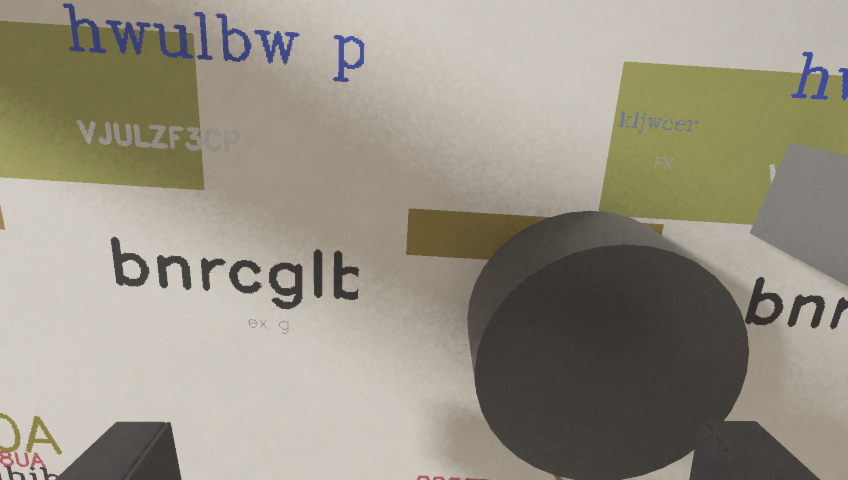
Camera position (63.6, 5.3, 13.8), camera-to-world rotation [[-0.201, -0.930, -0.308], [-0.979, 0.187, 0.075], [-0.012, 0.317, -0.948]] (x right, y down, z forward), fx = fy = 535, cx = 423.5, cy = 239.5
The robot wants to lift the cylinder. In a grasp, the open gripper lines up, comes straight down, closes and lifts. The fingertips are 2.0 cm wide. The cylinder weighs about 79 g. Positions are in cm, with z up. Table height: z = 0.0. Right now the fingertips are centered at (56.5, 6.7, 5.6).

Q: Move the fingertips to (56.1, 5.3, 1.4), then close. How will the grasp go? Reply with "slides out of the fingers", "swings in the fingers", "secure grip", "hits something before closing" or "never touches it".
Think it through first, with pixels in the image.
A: Open fingertips: (303, 358) and (671, 357)
Their height above the table: 1.4 cm
Way in: a finger hits the cylinder at (700, 348).
Answer: hits something before closing

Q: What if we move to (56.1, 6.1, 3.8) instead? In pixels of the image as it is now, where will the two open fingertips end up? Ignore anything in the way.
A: (247, 422) and (682, 422)

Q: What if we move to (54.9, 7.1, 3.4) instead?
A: (229, 456) and (634, 457)

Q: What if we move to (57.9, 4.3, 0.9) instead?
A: (329, 282) and (700, 280)
